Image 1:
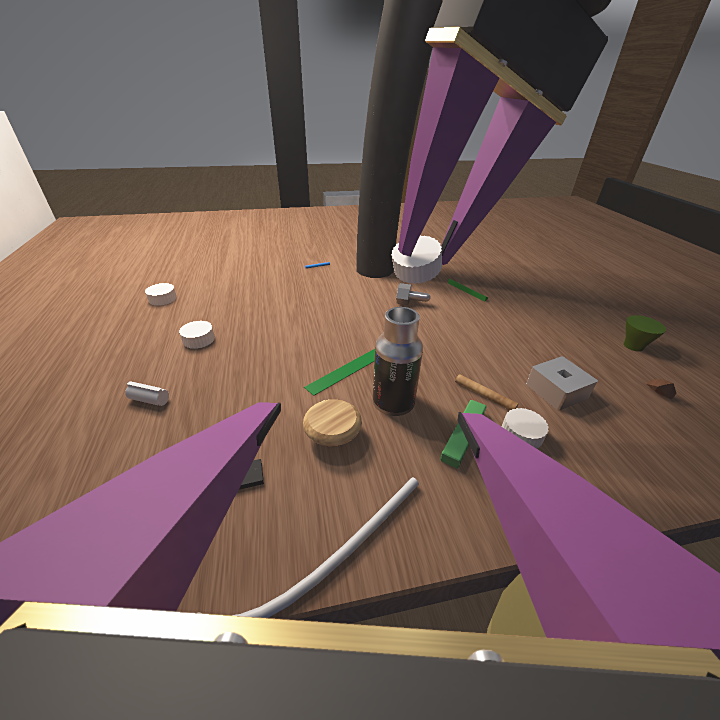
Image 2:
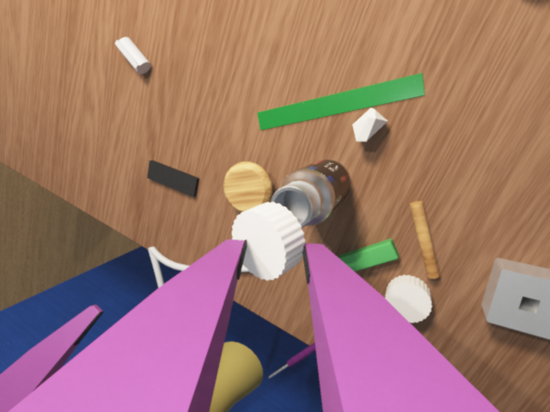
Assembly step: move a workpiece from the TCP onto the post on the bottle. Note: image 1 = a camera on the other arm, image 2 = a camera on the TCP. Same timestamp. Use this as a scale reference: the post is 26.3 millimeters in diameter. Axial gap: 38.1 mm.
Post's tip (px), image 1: (402, 315)
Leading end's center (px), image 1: (417, 267)
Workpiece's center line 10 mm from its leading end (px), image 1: (416, 255)
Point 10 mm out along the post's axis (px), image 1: (403, 303)
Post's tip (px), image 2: (290, 208)
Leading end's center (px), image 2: (277, 235)
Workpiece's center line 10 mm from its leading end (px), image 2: (263, 242)
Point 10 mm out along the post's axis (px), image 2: (284, 212)
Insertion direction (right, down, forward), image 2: [0.40, -0.21, 0.89]
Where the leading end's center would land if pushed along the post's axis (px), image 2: (301, 215)
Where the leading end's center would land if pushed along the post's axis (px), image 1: (412, 314)
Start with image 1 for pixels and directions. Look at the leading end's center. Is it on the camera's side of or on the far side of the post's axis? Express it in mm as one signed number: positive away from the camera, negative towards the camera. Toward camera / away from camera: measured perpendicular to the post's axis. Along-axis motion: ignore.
2.0
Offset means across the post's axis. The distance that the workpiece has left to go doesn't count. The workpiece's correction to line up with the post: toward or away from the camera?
Toward
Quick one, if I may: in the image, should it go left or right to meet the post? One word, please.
left
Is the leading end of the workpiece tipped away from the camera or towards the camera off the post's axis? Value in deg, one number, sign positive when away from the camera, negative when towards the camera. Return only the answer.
16
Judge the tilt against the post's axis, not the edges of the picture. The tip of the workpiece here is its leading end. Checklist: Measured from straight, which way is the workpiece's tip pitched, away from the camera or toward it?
The tip is pitched 16° away from the camera.
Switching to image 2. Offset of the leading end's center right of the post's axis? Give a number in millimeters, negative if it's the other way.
7.0
